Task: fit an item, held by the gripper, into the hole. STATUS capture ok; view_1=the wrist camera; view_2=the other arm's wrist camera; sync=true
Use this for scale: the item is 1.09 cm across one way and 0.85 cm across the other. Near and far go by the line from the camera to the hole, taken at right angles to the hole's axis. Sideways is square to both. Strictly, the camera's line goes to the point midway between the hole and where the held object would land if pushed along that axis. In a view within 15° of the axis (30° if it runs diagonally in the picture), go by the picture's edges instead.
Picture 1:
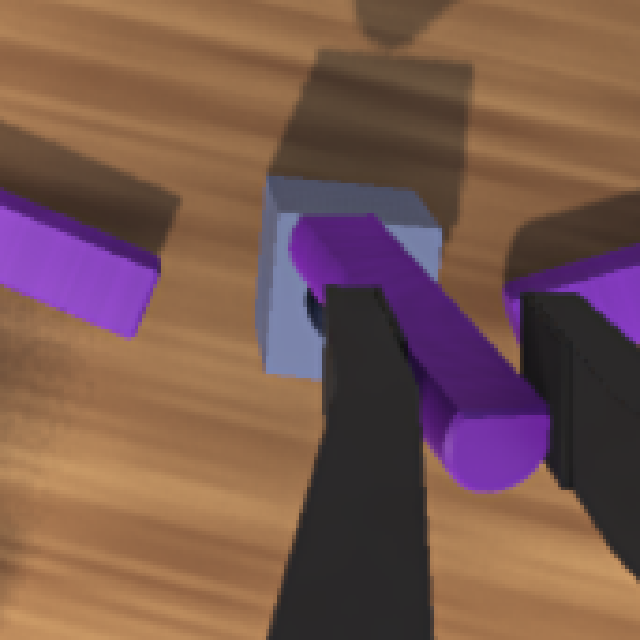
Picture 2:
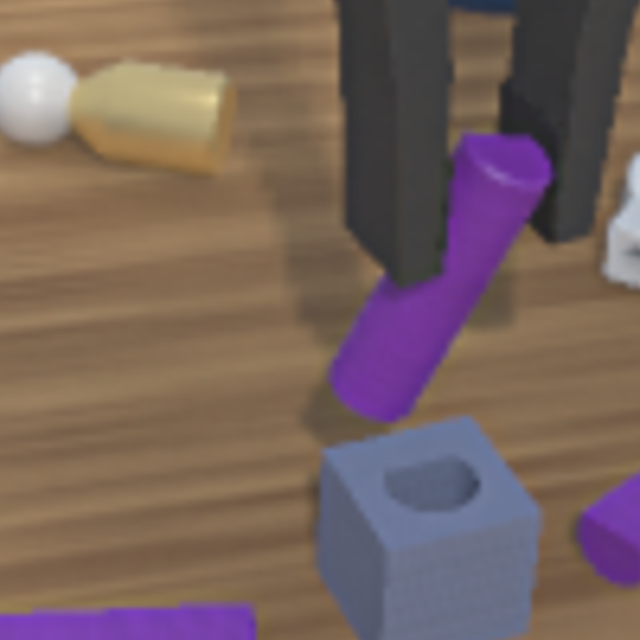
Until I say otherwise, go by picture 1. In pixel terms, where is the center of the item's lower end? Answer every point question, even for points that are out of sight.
(332, 237)
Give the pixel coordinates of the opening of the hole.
(353, 301)
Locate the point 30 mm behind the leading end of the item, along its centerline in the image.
(463, 395)
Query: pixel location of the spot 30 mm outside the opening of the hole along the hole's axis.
(396, 401)
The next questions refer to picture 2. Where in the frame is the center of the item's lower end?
(369, 390)
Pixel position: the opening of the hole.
(430, 480)
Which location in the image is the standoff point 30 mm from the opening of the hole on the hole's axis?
(448, 265)
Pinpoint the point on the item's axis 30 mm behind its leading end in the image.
(481, 199)
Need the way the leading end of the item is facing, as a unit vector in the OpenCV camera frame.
[-0.42, 0.75, 0.51]
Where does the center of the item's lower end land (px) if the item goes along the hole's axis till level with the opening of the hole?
(366, 441)
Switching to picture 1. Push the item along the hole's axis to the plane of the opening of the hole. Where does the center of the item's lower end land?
(324, 219)
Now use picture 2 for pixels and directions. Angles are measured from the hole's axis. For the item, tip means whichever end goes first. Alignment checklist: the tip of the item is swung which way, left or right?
left
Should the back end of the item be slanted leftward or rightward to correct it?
It should be slanted leftward.
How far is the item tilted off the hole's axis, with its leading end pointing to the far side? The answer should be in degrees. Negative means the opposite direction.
2
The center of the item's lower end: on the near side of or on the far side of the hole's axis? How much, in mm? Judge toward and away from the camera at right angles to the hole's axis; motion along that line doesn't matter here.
Far side, 6.4 mm
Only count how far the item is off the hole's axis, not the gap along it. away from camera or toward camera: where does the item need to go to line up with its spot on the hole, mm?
toward camera, 6.4 mm
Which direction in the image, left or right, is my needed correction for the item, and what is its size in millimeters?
Right, 7.8 mm
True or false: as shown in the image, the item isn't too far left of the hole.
False
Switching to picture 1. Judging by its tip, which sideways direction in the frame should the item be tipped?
Right
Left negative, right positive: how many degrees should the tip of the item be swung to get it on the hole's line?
10°
